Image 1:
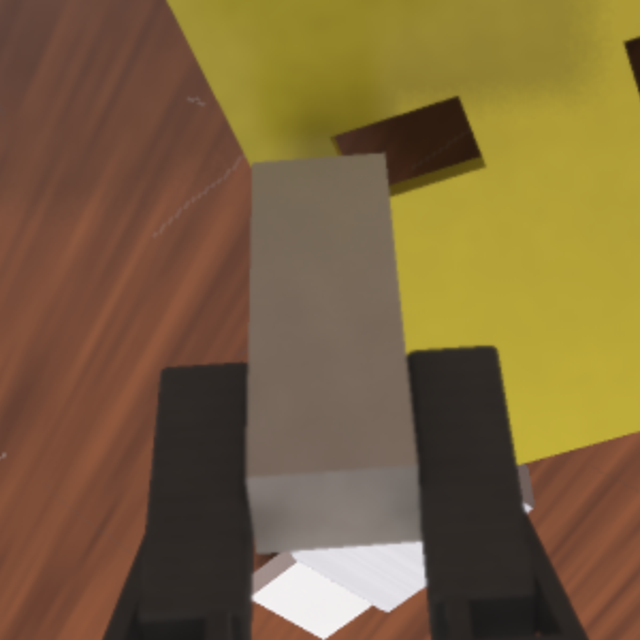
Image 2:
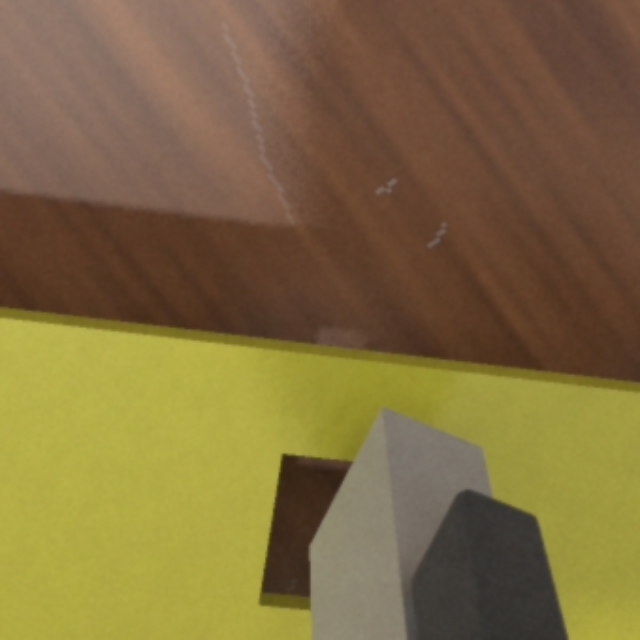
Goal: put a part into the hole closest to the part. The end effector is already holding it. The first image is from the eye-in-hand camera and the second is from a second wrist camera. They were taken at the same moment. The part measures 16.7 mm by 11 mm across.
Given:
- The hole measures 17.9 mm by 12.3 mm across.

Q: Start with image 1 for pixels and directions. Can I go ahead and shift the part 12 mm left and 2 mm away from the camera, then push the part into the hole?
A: Not yet. That move goes the wrong way. Twist the part 17 degrees counterclockwise, as seen from its tail end. Move the part 12 mm right and 2 mm away from the camera. Then push it straight in.
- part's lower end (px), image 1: (321, 193)
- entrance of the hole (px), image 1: (408, 152)
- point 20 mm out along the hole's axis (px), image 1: (419, 245)
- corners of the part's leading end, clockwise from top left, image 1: (252, 162), (385, 152), (388, 222), (260, 232)
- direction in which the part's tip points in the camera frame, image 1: [-0.05, -0.58, 0.82]
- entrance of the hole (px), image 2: (327, 536)
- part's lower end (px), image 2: (395, 496)
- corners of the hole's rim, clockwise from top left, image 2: (282, 453), (398, 466), (372, 616), (258, 605)
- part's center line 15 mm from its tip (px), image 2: (404, 576)
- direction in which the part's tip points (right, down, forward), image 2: [-0.11, -0.27, 0.96]
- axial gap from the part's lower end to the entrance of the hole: 10 mm
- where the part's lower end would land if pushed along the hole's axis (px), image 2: (391, 450)
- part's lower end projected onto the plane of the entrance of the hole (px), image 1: (320, 147)

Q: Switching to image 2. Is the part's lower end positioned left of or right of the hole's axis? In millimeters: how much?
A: 7 mm right

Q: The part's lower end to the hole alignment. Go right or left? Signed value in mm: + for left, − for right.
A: +7
